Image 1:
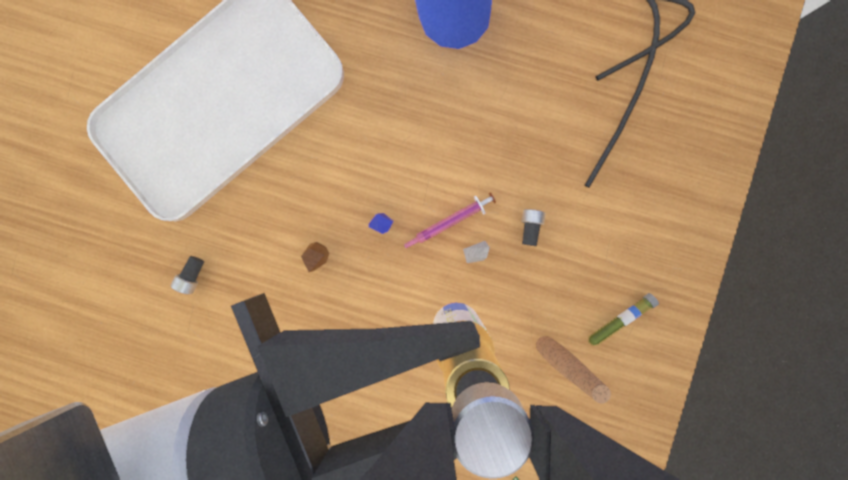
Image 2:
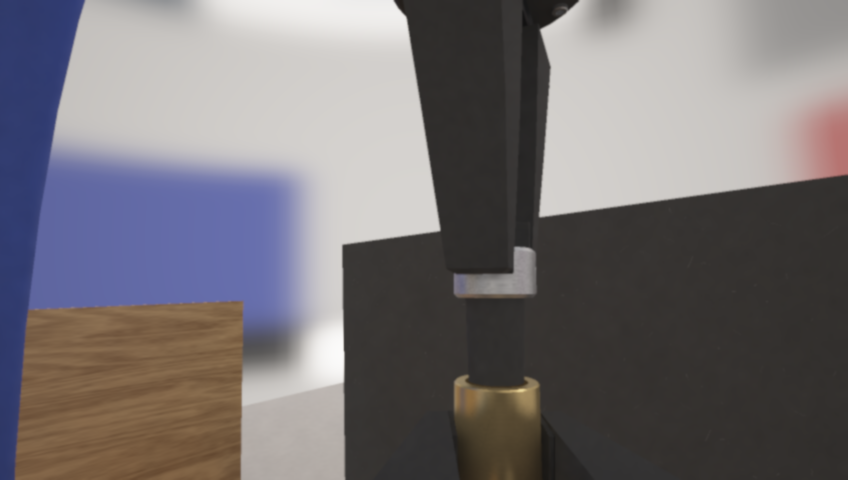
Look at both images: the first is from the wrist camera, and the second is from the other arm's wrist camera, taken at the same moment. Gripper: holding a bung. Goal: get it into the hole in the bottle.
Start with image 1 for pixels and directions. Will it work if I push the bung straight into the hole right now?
Yes. It's lined up and straight, so push it straight in.

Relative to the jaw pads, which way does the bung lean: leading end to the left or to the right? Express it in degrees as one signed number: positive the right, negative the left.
0
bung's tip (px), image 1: [477, 391]
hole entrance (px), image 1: [477, 391]
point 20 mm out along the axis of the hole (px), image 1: [485, 415]
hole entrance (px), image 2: [496, 381]
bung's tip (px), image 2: [496, 380]
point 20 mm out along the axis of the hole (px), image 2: [494, 306]
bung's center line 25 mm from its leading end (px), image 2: [494, 287]
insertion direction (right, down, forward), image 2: [0.00, 0.99, -0.11]
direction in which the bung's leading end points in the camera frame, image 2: [0.00, 0.99, -0.11]
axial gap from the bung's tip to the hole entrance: 0.1 mm
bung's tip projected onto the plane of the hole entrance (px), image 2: [496, 381]
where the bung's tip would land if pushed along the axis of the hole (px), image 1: [477, 391]

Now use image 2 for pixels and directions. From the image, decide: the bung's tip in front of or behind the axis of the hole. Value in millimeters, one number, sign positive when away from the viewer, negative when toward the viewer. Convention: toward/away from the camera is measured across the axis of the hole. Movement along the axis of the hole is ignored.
0.0
